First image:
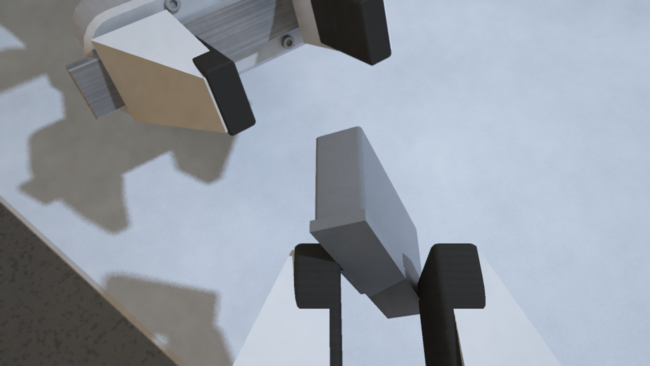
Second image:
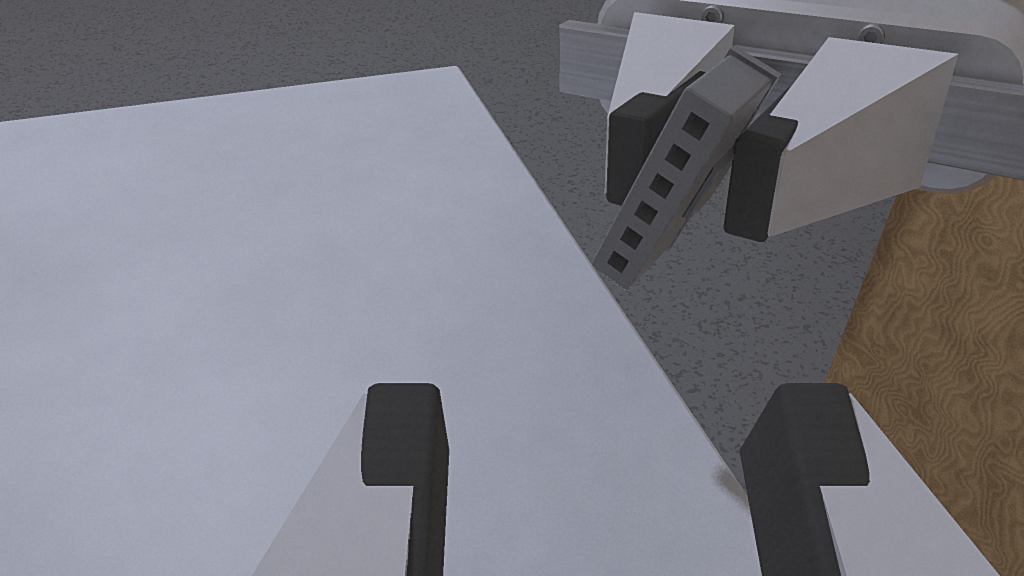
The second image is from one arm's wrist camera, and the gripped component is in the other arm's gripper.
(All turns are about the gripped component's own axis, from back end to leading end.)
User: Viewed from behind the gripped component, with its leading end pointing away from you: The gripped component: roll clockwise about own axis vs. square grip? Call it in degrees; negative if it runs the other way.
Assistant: -23

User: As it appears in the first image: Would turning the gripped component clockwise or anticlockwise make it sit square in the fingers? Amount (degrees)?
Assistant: 23° clockwise

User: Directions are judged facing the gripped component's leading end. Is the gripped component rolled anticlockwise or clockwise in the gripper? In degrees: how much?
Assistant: 23° clockwise

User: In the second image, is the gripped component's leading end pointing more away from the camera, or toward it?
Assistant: Toward
